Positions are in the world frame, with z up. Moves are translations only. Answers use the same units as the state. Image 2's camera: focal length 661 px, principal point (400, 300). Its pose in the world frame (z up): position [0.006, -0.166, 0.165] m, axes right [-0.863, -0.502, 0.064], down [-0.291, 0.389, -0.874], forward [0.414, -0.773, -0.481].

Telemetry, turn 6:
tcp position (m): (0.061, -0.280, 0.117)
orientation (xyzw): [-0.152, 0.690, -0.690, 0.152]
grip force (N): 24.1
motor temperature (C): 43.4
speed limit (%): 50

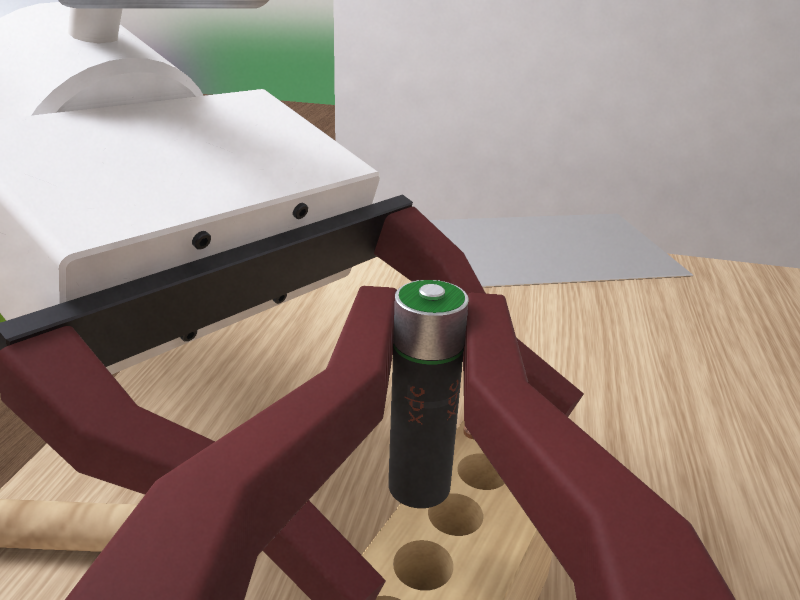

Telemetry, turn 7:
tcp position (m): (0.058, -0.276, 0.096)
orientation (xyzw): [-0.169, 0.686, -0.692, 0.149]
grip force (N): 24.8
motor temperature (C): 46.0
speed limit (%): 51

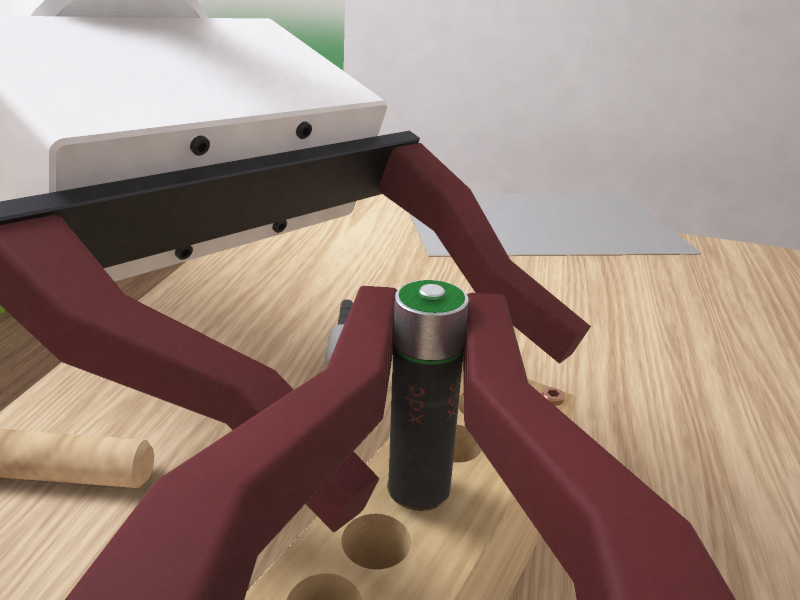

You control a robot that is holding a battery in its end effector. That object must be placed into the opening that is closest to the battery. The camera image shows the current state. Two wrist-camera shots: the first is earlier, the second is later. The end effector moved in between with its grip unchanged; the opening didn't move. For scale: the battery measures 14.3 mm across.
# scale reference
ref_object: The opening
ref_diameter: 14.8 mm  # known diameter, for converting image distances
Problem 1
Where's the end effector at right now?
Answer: (0.058, -0.276, 0.096)
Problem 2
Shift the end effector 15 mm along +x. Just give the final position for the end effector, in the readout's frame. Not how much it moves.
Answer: (0.073, -0.276, 0.096)
